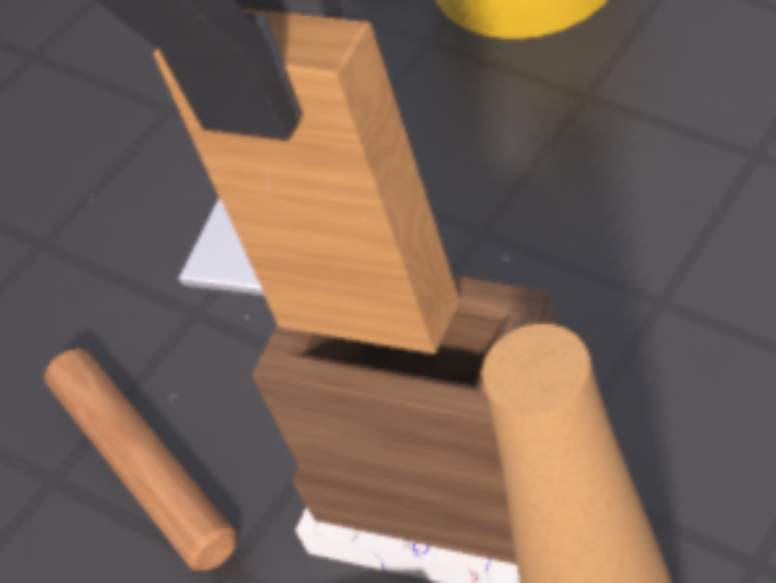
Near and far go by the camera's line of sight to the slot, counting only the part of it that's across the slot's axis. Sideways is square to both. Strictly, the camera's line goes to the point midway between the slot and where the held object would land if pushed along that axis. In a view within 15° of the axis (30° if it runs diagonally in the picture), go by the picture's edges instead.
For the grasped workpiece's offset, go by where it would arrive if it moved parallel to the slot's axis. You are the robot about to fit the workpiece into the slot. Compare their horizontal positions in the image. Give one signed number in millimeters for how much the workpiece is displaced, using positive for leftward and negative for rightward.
+5.0 mm
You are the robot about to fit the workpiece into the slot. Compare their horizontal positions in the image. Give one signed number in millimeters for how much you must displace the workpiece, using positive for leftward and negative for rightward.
-5.0 mm
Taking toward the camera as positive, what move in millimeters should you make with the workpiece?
4.3 mm
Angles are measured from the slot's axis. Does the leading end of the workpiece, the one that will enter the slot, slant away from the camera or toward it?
toward
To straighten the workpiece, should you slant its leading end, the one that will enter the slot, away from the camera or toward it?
away
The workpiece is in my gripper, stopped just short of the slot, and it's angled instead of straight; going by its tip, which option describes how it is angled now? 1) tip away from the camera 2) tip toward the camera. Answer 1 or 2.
2
